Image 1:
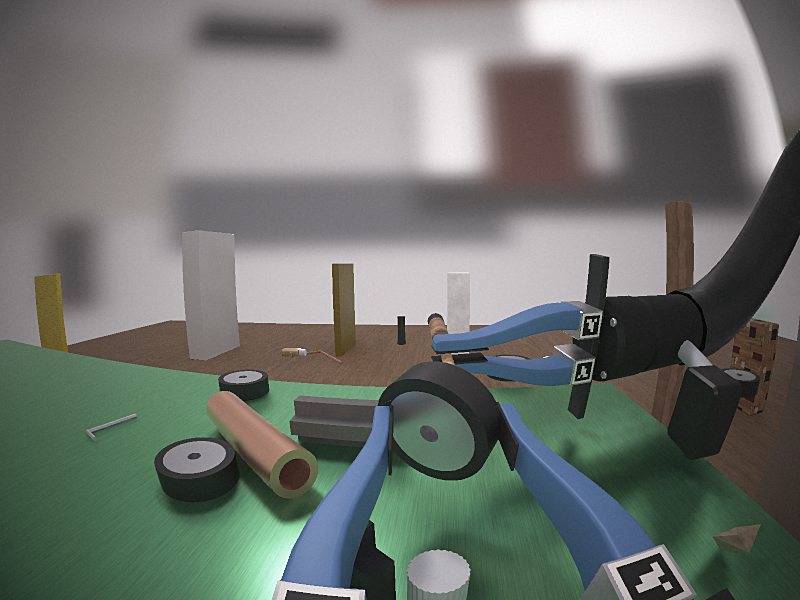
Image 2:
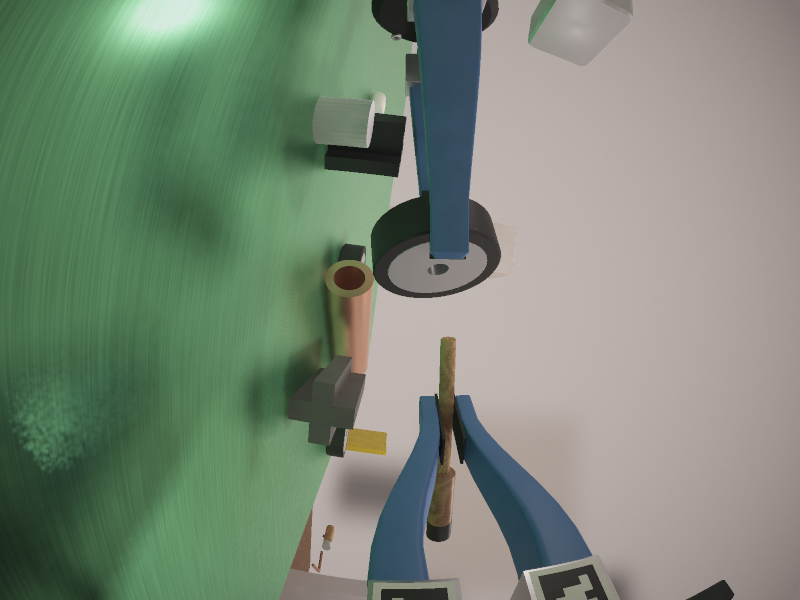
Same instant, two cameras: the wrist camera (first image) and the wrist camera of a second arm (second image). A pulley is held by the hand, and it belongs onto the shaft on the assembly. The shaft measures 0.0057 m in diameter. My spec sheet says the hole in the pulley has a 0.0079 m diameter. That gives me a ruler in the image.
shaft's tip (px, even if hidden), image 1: [453, 378]
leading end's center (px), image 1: [446, 412]
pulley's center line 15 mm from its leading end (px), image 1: [429, 433]
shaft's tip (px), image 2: [448, 338]
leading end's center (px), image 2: [438, 269]
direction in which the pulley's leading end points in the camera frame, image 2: [0.10, 0.89, -0.44]
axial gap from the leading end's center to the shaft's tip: 24.4 mm
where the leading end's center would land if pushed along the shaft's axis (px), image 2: [437, 334]
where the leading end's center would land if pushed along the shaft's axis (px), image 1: [441, 385]
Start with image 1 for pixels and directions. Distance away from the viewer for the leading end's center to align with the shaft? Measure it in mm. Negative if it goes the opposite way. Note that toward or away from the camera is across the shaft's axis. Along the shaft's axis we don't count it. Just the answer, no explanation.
-1.8
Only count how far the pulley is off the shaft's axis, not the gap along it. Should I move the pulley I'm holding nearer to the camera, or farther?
I should move it nearer.
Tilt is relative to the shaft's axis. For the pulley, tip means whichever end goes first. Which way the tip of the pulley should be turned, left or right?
It should be turned to the left.
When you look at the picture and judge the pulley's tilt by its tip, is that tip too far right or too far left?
The tip is too far right.
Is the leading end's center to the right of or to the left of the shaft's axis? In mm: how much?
left, 6.3 mm
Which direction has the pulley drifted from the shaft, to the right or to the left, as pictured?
It has drifted to the left.
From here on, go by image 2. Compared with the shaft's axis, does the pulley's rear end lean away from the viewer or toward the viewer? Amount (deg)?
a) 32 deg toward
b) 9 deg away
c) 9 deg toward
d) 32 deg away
d
